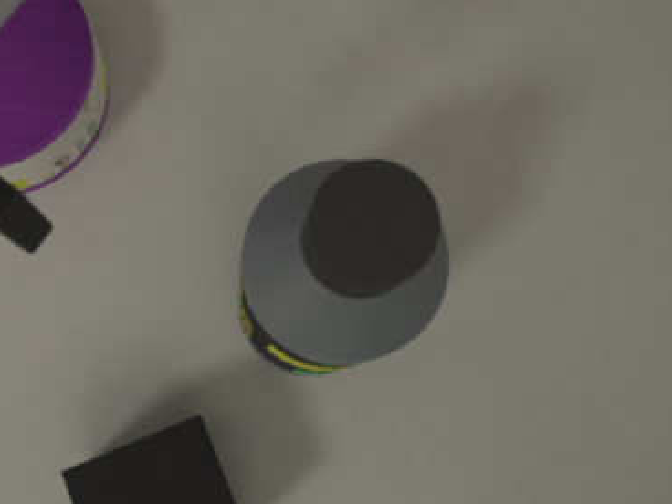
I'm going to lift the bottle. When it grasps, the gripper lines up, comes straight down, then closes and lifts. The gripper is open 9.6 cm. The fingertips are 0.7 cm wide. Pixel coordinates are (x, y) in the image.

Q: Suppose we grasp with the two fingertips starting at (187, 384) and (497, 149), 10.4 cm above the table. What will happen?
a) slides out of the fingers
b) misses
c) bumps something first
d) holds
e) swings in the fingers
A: d
